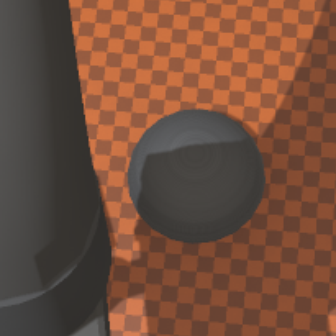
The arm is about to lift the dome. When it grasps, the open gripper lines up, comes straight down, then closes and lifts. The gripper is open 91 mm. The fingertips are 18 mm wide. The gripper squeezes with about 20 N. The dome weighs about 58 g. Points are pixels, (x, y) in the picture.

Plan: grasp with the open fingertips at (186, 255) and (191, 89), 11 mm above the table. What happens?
It's held firmly, and lifts cleanly.
